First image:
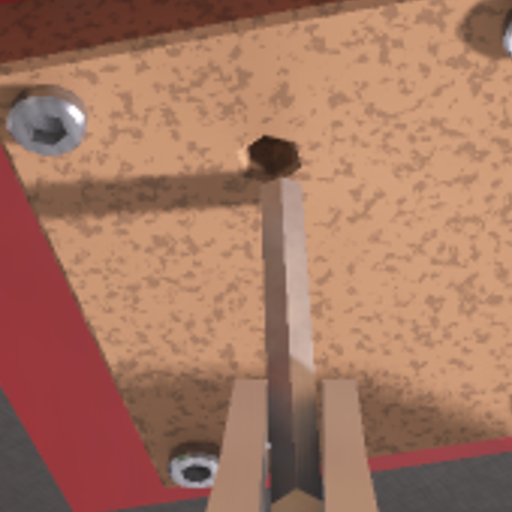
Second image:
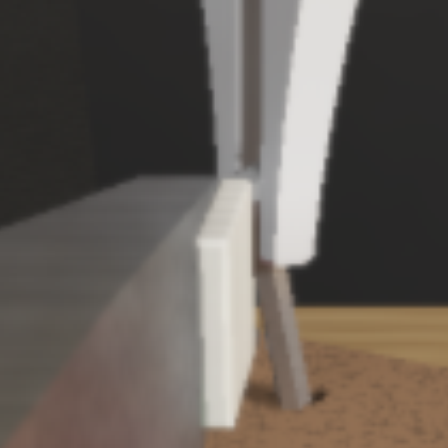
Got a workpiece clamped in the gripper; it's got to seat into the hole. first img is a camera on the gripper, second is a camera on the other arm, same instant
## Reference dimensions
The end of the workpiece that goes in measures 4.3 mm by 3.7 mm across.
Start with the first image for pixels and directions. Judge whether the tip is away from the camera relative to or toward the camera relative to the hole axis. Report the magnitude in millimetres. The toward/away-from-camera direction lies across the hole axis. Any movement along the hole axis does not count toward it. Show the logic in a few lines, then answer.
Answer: The first image: tip at [281, 189], hole at [269, 159]
The second image: tip at [294, 402], hole at [307, 393]
Let g be the gap along the axis, d the offset away from the first image's camera, and s the offset to the right in the first image
s ≈ 1.0 mm
In the first image it looks 2.7 mm out along the axis: 0.65 g + 0.76 d - 0.01 s = 2.7
In the second image it looks -0.9 mm out along the axis: 0.9 g - 0.31 d - 0.31 s = -0.9
Solving: g = 0.4 mm, d = 3.2 mm
Answer: 3.2 mm away
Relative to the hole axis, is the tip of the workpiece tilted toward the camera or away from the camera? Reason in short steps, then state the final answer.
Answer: If it were straight, the workpiece would be seen about 42° from end-on
It's seen about 51° from end-on
Its tail end leans 51 - 42 = 9° away from the camera, so its tip points toward the camera
Answer: toward
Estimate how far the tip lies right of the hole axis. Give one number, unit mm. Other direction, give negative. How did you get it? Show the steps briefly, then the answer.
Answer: Tip at [281, 189], hole at [269, 159]
Gap along the axis ≈ 0.4 mm
Pushed straight in, it lands at [280, 186]
Its miss has a component of 11.0 px right
Scale that way ≈ 11.15 px/mm
Offset = 11.0 / 11.15 = 1.0 mm
Answer: 1.0
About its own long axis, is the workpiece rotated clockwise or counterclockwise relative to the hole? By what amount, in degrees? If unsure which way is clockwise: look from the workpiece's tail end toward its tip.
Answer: 11° clockwise
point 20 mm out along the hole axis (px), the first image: [272, 336]
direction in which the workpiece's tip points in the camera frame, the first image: [-0.06, -0.70, 0.71]
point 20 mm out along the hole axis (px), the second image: [295, 247]
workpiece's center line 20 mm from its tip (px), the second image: [267, 263]
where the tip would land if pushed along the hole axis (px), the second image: [294, 405]
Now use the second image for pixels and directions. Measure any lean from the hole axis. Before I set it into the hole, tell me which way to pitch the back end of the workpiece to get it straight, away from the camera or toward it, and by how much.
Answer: Away from the camera by 7°
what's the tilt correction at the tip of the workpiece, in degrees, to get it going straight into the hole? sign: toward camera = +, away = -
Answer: +7°
